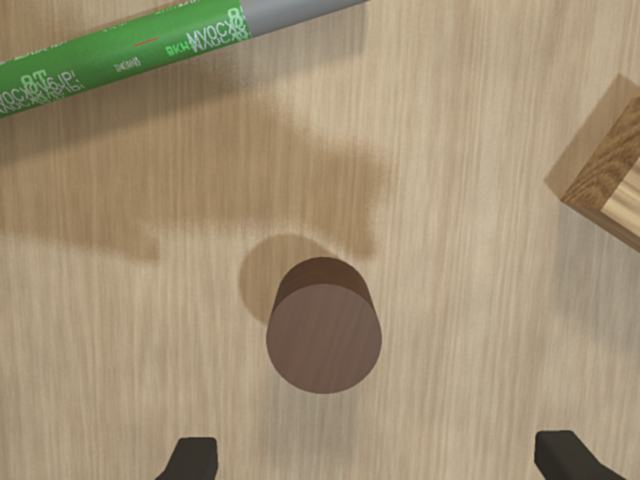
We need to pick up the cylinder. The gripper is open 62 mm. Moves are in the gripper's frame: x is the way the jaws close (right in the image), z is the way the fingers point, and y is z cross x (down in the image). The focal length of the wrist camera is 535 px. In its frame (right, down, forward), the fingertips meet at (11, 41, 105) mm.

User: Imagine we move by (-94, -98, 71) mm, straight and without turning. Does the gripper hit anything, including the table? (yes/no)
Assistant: no

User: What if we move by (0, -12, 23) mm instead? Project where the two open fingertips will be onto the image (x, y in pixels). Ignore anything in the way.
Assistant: (233, 351) and (497, 346)

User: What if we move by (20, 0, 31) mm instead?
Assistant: (320, 383) and (565, 378)
